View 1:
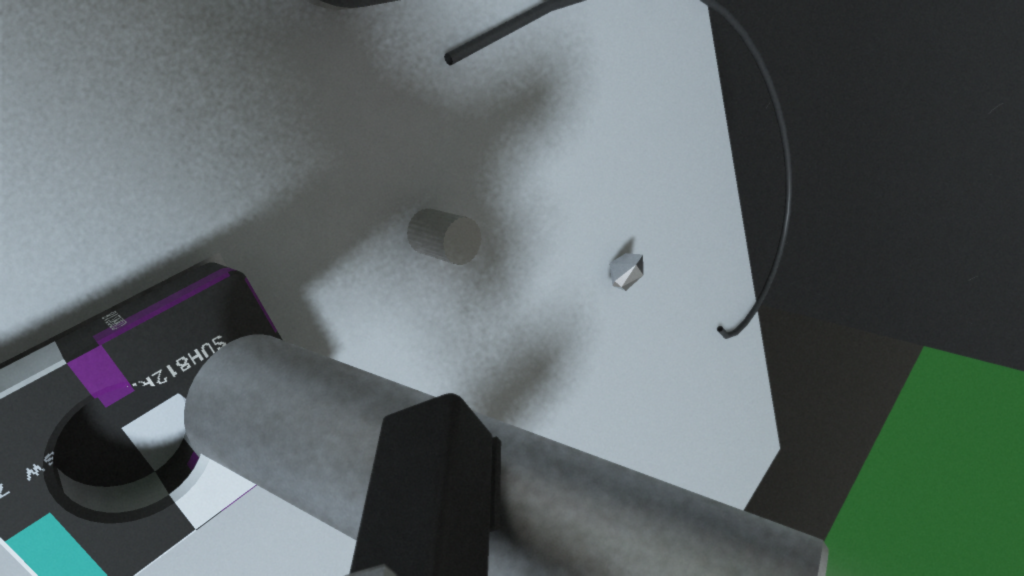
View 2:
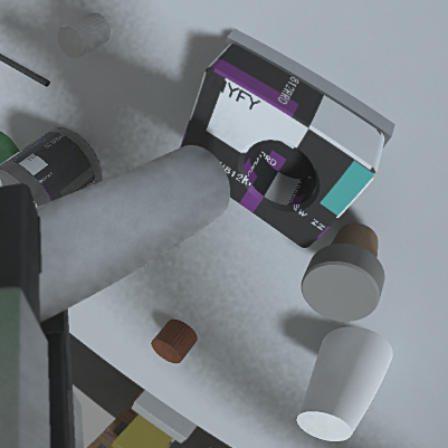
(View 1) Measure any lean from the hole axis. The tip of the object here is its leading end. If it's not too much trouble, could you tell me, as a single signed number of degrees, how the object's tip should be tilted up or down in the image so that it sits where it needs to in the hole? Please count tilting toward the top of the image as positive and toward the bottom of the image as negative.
-6.6°
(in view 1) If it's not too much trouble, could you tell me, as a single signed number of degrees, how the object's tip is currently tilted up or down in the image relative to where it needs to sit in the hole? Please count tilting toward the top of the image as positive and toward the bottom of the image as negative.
+6.6°
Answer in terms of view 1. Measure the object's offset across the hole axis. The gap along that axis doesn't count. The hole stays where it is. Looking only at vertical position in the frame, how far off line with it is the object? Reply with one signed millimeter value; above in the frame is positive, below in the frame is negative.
+16 mm
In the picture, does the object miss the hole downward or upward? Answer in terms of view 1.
It misses upward in the picture.
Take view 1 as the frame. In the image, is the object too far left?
No
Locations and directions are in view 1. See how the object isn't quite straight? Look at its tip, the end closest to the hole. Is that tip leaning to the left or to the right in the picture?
Left
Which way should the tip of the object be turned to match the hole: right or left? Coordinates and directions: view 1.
Right
